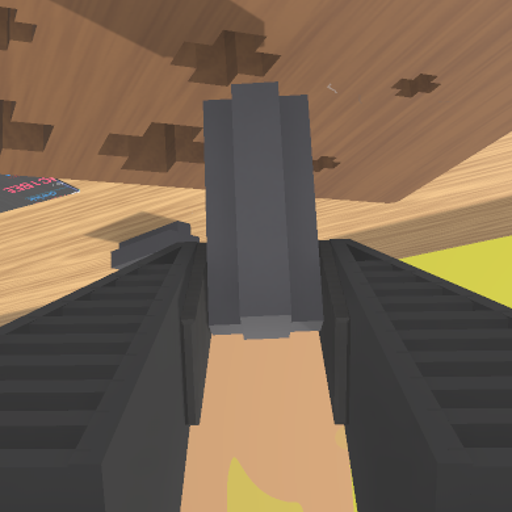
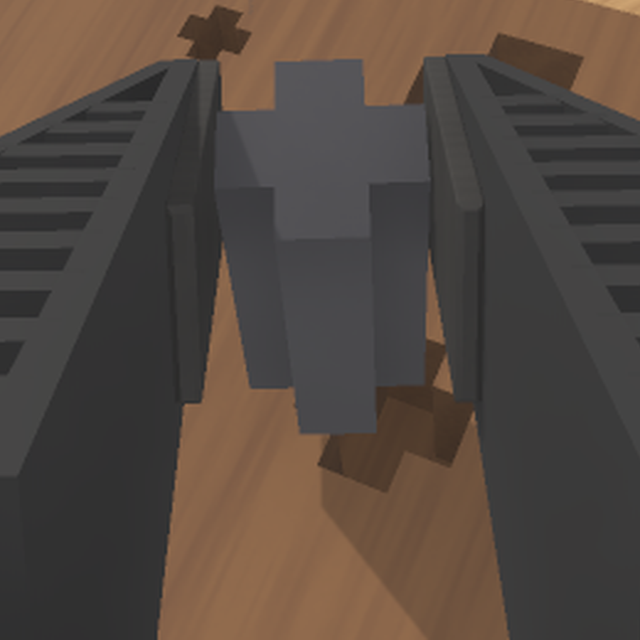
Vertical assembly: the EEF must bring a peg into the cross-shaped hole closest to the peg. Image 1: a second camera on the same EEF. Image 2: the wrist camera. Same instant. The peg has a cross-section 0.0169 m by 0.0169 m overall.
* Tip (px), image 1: (255, 107)
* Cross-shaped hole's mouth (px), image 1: (225, 60)
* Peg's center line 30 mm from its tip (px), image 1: (264, 283)
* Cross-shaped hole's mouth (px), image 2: (384, 404)
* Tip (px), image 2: (335, 352)
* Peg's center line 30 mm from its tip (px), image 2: (323, 192)
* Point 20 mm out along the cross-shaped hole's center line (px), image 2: (374, 311)
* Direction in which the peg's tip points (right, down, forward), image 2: [0.09, 0.60, 0.79]
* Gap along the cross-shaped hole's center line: 8.3 mm
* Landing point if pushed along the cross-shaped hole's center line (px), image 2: (341, 389)
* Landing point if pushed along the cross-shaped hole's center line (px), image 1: (251, 63)

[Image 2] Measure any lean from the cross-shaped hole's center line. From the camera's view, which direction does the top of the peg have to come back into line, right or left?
Left

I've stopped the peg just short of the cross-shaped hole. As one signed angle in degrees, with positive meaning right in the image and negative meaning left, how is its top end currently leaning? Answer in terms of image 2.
2°

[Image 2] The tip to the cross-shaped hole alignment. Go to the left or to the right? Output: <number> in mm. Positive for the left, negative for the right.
-4.2

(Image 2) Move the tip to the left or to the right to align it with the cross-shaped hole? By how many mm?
Right, 4.2 mm

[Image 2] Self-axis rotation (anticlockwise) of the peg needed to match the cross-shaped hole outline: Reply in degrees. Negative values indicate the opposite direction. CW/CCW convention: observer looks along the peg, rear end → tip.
-24

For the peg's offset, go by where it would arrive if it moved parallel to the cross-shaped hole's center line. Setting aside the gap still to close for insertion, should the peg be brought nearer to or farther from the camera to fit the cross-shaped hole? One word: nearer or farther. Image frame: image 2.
nearer

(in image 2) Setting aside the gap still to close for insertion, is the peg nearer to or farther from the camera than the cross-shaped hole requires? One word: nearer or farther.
farther

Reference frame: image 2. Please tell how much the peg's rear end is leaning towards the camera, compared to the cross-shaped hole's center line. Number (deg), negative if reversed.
1

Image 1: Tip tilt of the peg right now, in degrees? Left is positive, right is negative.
-2°

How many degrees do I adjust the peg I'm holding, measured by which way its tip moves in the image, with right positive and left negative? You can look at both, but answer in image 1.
-2°
